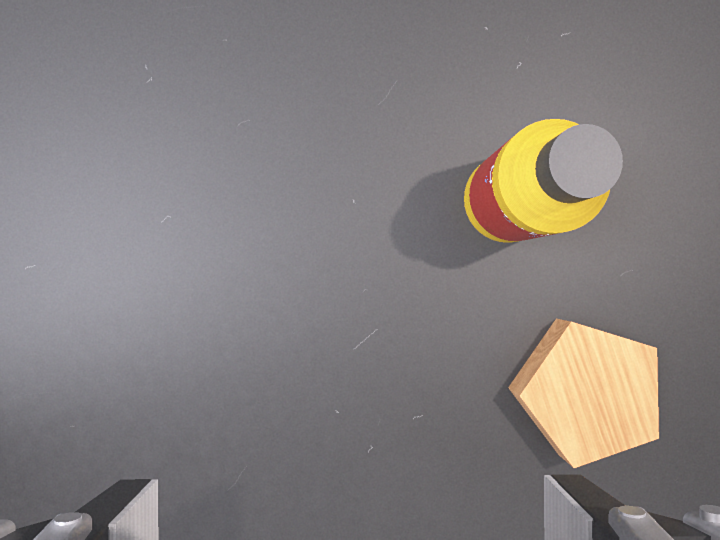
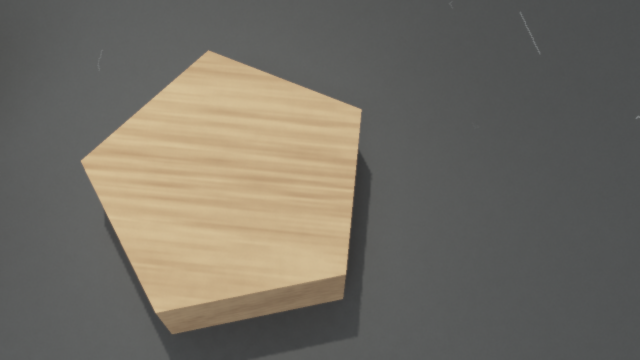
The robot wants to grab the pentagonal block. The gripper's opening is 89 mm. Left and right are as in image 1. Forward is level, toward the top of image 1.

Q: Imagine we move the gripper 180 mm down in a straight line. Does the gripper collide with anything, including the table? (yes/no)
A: no
